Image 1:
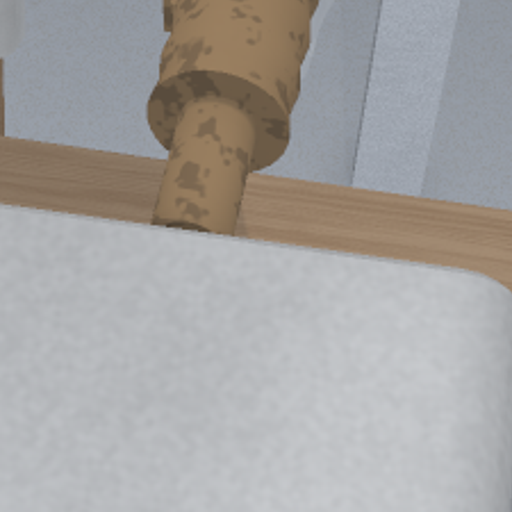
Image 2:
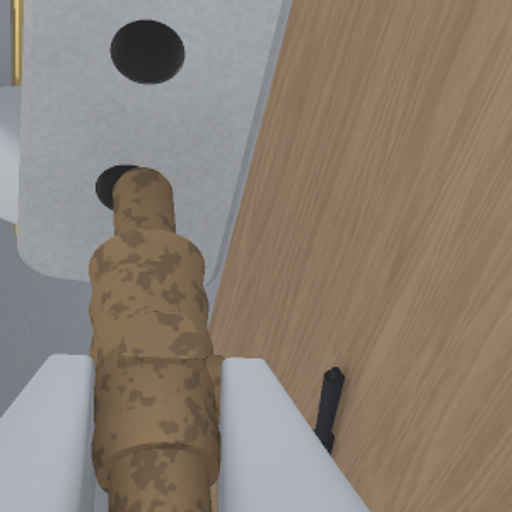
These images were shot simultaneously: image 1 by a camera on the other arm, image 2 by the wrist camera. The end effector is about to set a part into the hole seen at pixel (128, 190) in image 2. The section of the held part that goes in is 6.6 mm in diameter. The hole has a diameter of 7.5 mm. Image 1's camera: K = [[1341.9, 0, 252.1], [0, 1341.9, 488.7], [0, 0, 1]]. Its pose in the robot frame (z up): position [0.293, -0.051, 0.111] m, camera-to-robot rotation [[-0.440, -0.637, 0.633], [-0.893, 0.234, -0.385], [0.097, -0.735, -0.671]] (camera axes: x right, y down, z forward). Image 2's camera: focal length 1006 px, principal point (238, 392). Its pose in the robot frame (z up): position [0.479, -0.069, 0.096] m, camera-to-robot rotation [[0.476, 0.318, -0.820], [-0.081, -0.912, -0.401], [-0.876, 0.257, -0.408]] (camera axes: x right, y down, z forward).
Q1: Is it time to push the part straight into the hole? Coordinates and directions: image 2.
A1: No. Swing the part's tail end 4.5 deg left and 2.5 deg toward the camera, pivoting on its tip. Move the part 2 mm left and 7 mm away from the camera. Then push it straight in.
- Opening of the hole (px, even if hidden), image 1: (268, 329)
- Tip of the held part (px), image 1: (188, 243)
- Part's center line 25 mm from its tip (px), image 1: (244, 16)
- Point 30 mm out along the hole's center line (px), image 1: (317, 19)
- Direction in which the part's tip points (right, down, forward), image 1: [-0.17, 0.88, -0.45]
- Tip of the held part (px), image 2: (142, 185)
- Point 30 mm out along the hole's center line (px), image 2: (114, 386)
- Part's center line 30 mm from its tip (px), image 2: (154, 409)
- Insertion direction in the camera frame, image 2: [-0.02, -0.80, 0.61]
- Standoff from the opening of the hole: 7 mm
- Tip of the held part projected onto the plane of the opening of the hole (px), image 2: (144, 143)
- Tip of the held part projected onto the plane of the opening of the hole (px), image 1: (173, 323)
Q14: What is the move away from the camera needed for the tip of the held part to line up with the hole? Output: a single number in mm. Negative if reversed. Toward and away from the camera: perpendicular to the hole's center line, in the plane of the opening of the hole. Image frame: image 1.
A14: -2
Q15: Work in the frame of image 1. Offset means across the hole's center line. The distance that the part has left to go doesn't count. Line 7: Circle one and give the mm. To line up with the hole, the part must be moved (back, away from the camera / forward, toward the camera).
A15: Forward, toward the camera, 2 mm
